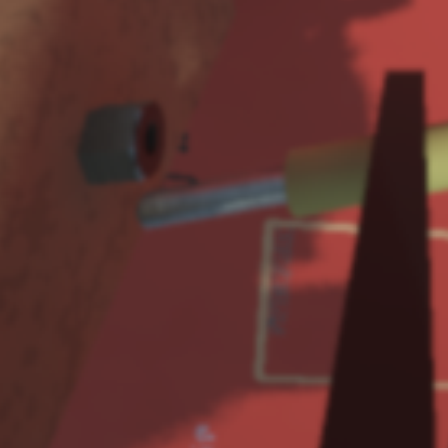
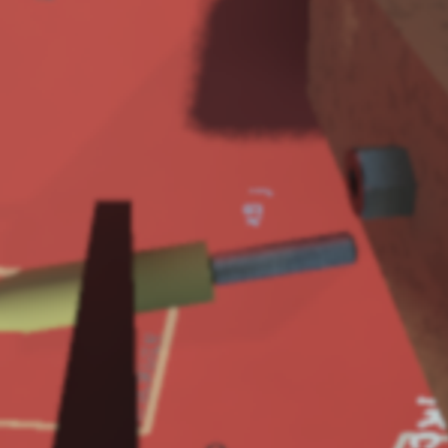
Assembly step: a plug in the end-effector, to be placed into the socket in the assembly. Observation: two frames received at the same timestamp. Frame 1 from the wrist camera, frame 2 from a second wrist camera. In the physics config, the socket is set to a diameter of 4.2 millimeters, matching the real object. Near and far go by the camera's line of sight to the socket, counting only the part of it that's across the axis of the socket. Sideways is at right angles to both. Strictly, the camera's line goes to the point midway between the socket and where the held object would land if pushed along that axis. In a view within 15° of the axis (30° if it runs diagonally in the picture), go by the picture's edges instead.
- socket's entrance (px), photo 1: (151, 139)
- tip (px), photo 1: (142, 210)
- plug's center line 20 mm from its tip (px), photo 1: (312, 179)
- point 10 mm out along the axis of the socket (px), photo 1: (228, 132)
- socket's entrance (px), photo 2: (353, 182)
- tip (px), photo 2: (355, 246)
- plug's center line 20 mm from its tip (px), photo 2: (194, 272)
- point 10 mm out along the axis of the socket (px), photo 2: (282, 187)
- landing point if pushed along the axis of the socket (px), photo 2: (380, 244)
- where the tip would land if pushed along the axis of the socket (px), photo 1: (115, 213)
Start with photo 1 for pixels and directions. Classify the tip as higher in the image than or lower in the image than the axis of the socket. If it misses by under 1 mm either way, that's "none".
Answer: lower
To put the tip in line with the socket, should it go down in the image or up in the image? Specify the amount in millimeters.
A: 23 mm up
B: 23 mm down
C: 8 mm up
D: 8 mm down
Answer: C
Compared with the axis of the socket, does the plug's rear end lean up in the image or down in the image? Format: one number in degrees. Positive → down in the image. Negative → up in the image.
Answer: -5.2
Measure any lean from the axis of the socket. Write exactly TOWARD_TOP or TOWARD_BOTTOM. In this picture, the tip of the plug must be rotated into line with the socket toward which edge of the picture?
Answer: TOWARD_TOP
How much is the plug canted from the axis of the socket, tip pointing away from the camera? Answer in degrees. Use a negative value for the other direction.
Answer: +4.6
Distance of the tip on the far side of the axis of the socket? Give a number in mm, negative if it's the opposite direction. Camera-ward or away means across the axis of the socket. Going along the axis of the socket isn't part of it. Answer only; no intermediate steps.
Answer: -8
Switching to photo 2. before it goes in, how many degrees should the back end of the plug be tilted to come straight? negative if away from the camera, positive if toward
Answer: +5.0°
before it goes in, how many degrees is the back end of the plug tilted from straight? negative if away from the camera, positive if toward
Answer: -5.0°
